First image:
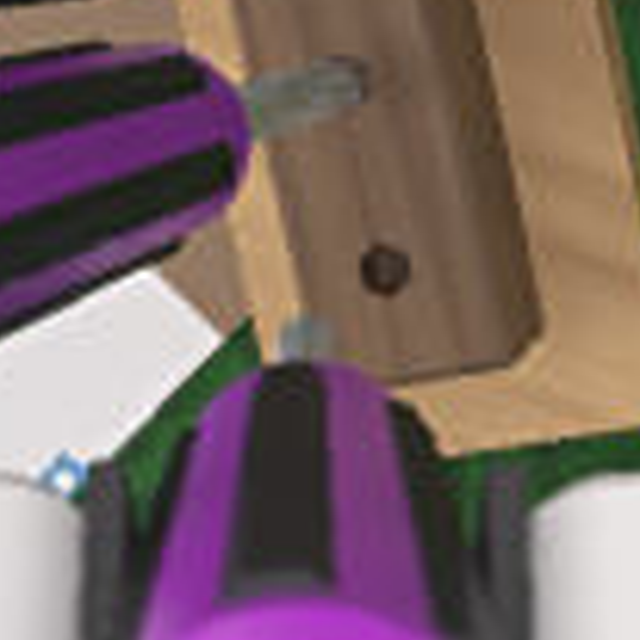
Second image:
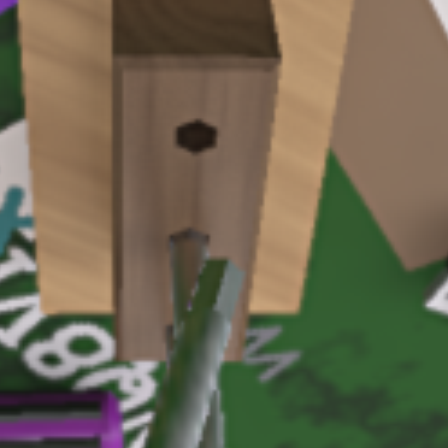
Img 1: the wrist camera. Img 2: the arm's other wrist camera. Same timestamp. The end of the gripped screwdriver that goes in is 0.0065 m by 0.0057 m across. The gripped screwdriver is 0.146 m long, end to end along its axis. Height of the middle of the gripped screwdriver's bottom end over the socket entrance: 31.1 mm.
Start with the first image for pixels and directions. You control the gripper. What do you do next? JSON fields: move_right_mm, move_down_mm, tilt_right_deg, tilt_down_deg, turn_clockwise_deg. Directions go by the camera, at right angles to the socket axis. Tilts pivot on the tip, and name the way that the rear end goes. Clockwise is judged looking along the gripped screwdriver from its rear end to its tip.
{"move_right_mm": 1.4, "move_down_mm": -2.5, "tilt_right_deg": -15, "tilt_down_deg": 4, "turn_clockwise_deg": -13}
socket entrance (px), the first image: x=385, y=271
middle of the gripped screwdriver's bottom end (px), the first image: x=307, y=339
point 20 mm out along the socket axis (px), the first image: x=344, y=300
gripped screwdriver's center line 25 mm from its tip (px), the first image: x=306, y=374
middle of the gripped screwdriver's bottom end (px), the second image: x=222, y=271
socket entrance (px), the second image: x=195, y=137
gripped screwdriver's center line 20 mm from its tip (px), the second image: x=189, y=381
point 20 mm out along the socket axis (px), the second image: x=203, y=226
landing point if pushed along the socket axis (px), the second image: x=208, y=127
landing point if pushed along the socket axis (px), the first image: x=374, y=290
